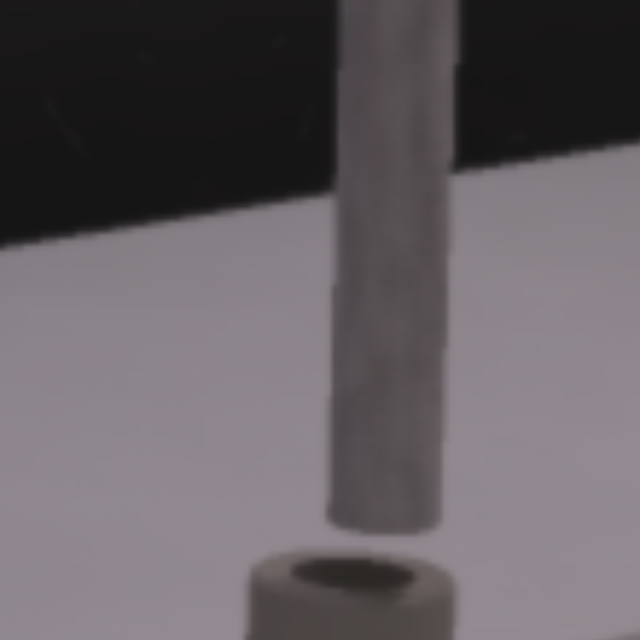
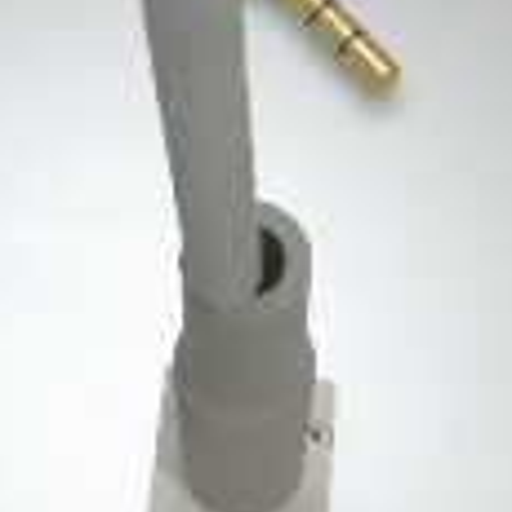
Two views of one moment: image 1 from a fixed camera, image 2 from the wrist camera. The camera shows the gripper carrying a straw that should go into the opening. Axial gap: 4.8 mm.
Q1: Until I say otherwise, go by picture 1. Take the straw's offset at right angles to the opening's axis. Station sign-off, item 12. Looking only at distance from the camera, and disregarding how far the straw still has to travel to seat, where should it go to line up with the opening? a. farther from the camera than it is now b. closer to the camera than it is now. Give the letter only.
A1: a

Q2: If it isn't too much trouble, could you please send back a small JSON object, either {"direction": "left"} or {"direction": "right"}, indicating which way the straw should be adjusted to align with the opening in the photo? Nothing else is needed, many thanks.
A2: {"direction": "left"}
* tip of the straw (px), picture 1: [383, 520]
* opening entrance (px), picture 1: [353, 573]
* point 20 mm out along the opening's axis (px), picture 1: [368, 292]
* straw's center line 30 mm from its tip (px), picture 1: [396, 92]
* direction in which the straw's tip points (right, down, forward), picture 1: [-0.02, 0.99, 0.17]
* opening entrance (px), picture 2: [245, 259]
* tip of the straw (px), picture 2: [224, 272]
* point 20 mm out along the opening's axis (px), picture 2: [246, 186]
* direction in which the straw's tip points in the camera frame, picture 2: [0.06, 0.55, 0.83]
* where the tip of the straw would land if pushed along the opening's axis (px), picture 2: [224, 287]
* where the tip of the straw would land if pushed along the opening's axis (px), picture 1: [380, 588]

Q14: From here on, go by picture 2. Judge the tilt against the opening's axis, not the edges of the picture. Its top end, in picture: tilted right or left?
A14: left

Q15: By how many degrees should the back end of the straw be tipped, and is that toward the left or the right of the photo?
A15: 2.3°, toward the right.
